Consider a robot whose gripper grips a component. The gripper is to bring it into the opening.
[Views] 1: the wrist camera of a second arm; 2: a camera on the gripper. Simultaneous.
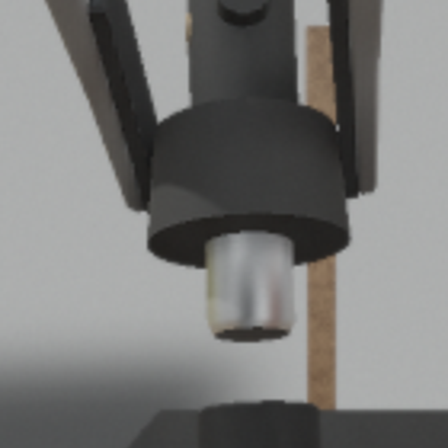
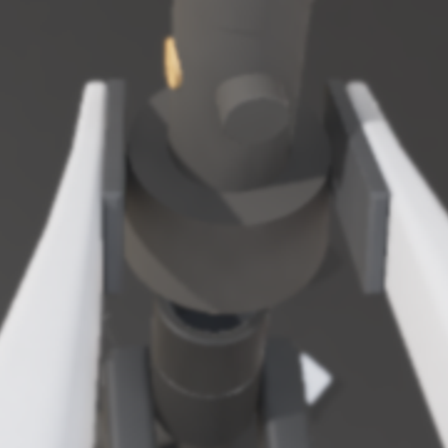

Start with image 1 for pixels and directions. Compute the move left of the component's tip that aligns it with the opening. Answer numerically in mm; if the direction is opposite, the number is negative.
-0.4
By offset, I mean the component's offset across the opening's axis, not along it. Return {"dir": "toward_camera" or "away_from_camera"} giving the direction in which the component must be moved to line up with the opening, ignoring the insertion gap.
{"dir": "away_from_camera"}
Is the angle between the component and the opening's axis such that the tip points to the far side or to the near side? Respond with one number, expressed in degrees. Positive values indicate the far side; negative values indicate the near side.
0
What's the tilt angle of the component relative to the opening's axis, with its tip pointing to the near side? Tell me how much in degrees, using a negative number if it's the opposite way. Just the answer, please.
0
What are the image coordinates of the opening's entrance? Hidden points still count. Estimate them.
(258, 408)
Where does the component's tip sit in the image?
(251, 334)
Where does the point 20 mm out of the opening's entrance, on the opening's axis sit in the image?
(252, 237)
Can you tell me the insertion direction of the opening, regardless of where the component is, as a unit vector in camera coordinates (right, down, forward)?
[0.03, 0.98, -0.21]
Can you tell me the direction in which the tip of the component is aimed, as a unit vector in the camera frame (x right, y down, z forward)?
[0.03, 0.98, -0.21]
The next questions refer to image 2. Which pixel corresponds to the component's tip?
(217, 283)
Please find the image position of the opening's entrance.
(212, 293)
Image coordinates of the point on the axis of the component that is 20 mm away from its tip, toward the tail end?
(227, 167)
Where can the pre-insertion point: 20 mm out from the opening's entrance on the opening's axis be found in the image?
(221, 185)
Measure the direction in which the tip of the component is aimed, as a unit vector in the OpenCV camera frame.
[-0.01, 0.73, 0.68]
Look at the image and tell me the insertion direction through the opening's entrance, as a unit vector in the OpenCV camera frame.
[-0.01, 0.73, 0.68]
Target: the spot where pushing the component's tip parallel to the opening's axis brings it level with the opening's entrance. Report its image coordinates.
(213, 322)
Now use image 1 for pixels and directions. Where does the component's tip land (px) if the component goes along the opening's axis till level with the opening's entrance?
(254, 404)
